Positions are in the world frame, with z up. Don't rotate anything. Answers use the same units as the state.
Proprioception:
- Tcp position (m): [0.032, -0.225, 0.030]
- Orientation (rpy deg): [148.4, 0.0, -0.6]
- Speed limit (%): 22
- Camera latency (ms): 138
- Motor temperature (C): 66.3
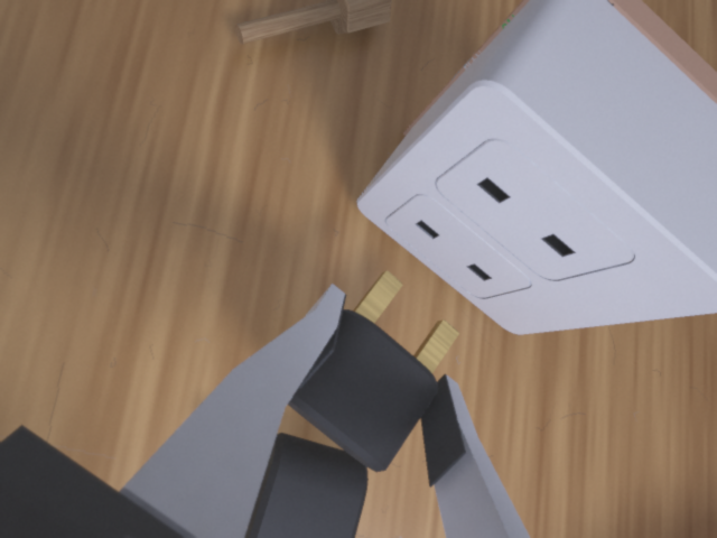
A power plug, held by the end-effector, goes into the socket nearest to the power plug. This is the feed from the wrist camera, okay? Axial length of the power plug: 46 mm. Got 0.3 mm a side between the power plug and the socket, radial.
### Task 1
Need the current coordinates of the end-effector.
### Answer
[0.032, -0.225, 0.030]

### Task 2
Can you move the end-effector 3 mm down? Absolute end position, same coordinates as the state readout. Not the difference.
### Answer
[0.032, -0.225, 0.027]
